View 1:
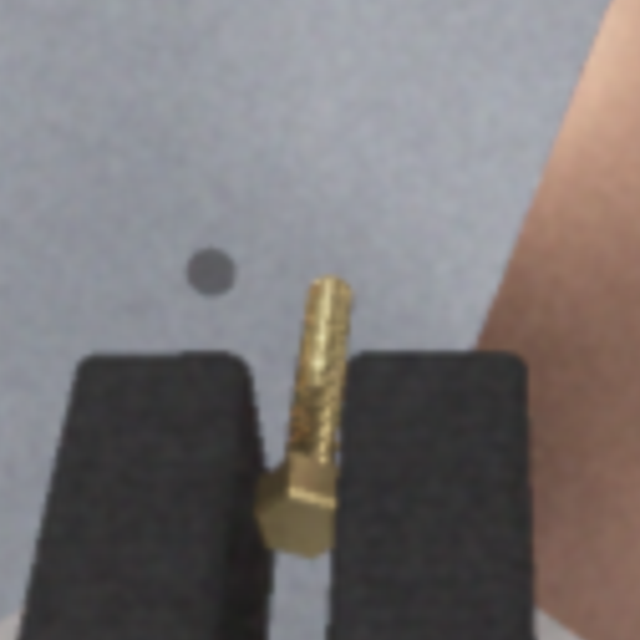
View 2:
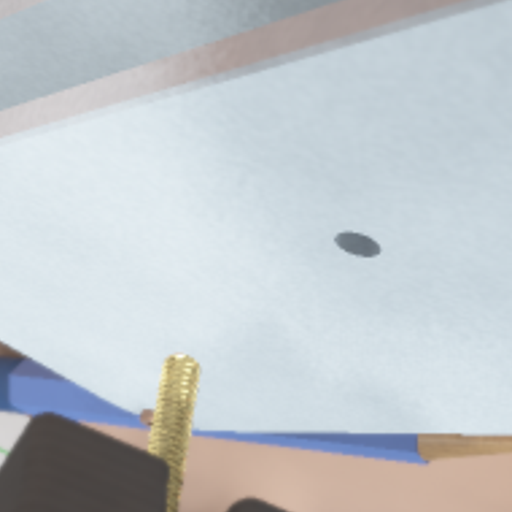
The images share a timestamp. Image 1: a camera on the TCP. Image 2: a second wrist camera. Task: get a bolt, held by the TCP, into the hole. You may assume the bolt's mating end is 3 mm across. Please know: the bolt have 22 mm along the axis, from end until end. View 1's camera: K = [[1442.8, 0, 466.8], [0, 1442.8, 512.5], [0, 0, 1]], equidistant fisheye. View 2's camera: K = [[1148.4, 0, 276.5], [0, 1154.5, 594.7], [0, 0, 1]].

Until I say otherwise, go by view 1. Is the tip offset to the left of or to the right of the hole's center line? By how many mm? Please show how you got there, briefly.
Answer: Tip at (330, 293), hole at (211, 272)
Gap along the axis ≈ 14.8 mm
Pushed straight in, it lands at (351, 252)
Its miss has a component of 140.8 px right
Scale that way ≈ 13.26 px/mm
Offset = 140.8 / 13.26 = 10.6 mm
Final answer: Right, 10.6 mm
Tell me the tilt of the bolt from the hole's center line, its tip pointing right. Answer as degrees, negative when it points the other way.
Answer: -1
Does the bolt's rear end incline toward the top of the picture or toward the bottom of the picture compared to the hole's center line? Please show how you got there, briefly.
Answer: Tip at (330, 293)
20 mm back along its center line: (303, 504)
If it were straight, that would be at (290, 373)
The difference has a component of 139.5 px toward the bottom of the picture
At about 18.26 px/mm, that's 139.5 / 18.26 = 7.6 mm
Its rear end leans asin(7.6 / 20) = 22° that way, so its tip points toward the top of the picture
Final answer: Down
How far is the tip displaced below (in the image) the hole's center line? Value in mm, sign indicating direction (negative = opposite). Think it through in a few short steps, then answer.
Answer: Tip at (330, 293), hole at (211, 272)
Gap along the axis ≈ 14.8 mm
Pushed straight in, it lands at (351, 252)
Its miss has a component of 18.8 px toward the top of the picture
Scale that way ≈ 13.14 px/mm
Offset = 18.8 / 13.14 = 1.4 mm
Final answer: -1.4
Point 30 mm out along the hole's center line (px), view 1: (113, 377)
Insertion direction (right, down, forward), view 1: [0.01, -0.35, 0.94]
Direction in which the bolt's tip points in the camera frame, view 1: [0.00, -0.68, 0.73]
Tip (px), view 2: (182, 365)
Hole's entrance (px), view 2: (357, 244)
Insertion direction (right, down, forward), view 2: [0.28, -0.95, 0.15]
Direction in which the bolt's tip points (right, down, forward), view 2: [0.09, -0.87, 0.48]
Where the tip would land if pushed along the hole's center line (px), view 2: (236, 189)
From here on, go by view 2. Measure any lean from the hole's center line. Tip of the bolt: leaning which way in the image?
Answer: Left
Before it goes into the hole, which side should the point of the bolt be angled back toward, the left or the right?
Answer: It should be angled back toward the right.
